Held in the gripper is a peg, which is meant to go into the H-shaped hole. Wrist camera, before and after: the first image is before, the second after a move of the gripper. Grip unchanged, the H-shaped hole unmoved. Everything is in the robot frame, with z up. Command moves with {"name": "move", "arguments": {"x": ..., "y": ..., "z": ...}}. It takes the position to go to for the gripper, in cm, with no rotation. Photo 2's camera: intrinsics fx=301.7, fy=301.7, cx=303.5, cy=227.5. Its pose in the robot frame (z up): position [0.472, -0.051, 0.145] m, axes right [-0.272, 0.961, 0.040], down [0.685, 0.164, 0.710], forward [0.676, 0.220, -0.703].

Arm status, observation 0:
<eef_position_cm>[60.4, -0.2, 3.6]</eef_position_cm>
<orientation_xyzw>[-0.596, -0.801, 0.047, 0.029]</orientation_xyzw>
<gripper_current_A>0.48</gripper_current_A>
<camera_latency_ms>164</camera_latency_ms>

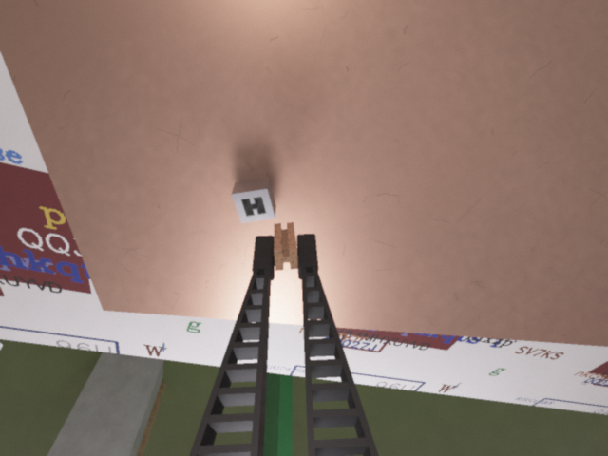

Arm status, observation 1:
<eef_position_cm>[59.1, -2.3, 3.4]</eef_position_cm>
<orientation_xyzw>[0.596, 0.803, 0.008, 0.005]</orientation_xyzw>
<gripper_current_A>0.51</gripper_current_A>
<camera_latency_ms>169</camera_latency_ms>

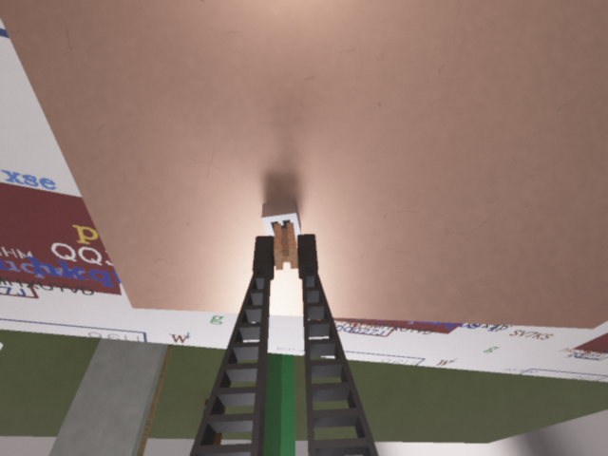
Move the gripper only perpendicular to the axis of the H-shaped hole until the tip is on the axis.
{"name": "move", "arguments": {"x": 59.6, "y": -2.3, "z": 3.4}}
